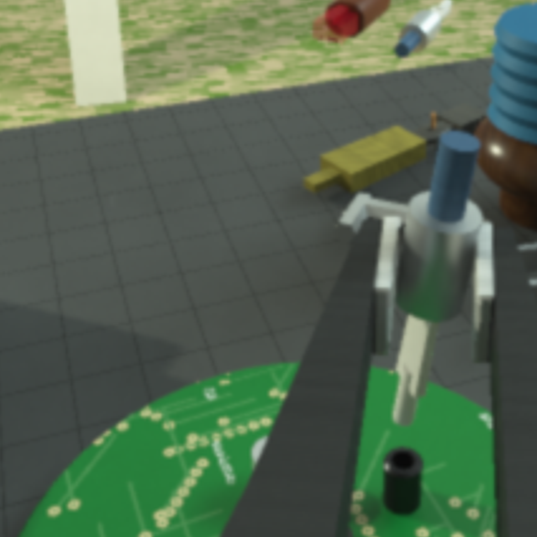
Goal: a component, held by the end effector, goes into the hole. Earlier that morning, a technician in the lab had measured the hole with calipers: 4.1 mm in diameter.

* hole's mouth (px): (403, 460)
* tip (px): (403, 418)
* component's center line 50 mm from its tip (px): (456, 161)
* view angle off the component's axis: 46°
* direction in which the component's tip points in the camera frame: [-0.13, 0.91, 0.40]
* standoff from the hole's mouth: 6 mm
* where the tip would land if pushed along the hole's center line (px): (402, 444)
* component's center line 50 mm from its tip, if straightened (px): (412, 155)

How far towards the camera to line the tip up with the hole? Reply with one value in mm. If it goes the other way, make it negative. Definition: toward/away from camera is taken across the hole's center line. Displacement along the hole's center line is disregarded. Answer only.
+3

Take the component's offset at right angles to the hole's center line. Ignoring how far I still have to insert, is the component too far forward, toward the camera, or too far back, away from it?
It's too far back.
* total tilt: 7°
